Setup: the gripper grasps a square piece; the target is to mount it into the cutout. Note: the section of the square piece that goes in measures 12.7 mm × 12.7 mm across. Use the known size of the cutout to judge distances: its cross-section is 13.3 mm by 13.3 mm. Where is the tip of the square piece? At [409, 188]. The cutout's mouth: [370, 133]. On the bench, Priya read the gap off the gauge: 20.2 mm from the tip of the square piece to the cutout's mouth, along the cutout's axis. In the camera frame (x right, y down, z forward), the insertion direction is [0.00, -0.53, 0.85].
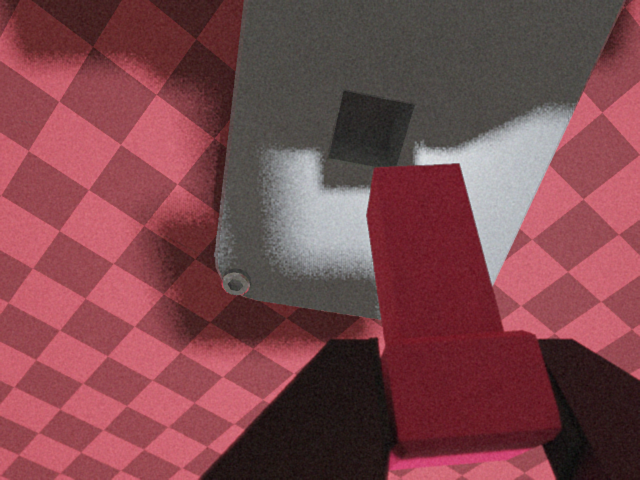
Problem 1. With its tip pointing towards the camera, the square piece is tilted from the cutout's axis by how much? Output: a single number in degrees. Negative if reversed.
+28
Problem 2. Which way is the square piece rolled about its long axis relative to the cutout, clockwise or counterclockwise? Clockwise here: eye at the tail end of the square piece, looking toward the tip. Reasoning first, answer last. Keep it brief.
Across its tip, its midline runs from [369, 191] to [449, 186]
Matched to the cutout, that would run from [370, 186] to [447, 191]
So it's rolled about 12° counterclockwise
Answer: Counterclockwise
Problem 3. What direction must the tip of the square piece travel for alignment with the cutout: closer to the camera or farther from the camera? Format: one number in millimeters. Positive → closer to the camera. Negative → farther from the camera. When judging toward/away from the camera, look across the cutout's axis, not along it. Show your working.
Tip at [409, 188], cutout at [370, 133]
Gap along the axis ≈ 20.2 mm
Pushed straight in, it lands at [394, 140]
Its miss has a component of 13.6 px farther from the camera
Scale that way ≈ 5.01 px/mm
Offset = 13.6 / 5.01 = 2.7 mm
Answer: +2.7
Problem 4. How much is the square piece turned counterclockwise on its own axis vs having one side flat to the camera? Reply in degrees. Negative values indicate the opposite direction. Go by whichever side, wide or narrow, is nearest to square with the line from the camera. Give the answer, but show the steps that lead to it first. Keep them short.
Across its tip, its midline runs from [369, 191] to [449, 186]
Square to the camera, that would run from [369, 197] to [450, 180]
So it's rolled about 15° clockwise
Answer: -15
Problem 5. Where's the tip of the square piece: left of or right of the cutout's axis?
Right
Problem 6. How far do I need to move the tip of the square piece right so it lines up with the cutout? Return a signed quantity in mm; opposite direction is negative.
-3.9
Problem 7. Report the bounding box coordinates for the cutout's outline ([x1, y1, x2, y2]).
[328, 91, 415, 171]
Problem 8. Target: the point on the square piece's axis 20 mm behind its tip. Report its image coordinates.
[433, 308]
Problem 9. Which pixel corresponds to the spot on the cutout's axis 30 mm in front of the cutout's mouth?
[387, 211]
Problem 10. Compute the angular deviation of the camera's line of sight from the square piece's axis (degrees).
56
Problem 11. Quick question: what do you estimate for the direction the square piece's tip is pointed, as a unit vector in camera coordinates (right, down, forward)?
[-0.08, -0.87, 0.49]
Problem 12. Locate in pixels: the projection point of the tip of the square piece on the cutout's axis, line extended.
[380, 180]
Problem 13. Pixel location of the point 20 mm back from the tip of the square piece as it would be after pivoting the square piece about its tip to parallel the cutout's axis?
[432, 261]
